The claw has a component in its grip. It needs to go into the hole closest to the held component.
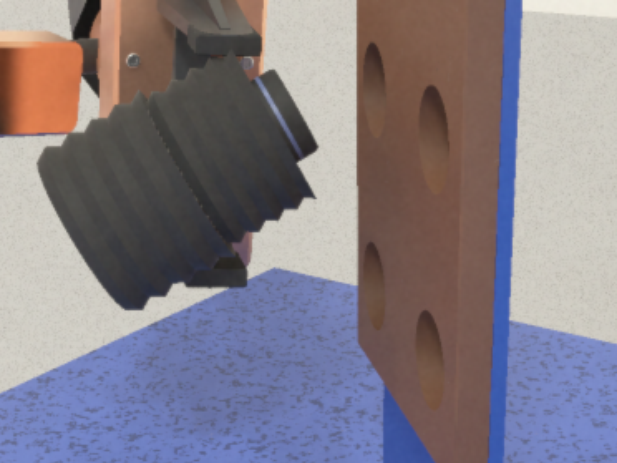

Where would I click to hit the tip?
(296, 108)

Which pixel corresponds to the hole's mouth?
(374, 90)

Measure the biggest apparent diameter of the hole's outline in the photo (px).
95 px

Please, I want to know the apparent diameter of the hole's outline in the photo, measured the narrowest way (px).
23 px

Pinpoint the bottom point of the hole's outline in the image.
(376, 137)

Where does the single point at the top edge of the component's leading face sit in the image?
(274, 69)

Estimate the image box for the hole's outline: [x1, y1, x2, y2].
[363, 42, 386, 137]

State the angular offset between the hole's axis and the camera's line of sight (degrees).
76°

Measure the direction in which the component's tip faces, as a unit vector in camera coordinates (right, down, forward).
[0.86, -0.49, -0.13]

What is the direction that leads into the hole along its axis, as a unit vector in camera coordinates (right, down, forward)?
[0.99, -0.10, 0.10]

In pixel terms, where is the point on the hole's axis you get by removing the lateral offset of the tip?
(295, 96)

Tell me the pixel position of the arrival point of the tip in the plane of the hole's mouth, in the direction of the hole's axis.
(375, 102)

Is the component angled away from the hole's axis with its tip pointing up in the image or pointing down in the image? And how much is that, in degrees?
Up, 26°

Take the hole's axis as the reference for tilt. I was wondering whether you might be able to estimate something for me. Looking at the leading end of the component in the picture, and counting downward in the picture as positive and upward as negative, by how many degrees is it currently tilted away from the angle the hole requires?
-26°

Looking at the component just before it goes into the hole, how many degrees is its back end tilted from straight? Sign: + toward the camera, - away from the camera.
-9°

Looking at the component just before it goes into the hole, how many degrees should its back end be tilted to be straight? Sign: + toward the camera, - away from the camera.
+9°

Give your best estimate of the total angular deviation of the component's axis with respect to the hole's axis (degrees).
27°

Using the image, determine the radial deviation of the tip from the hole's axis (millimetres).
4 mm
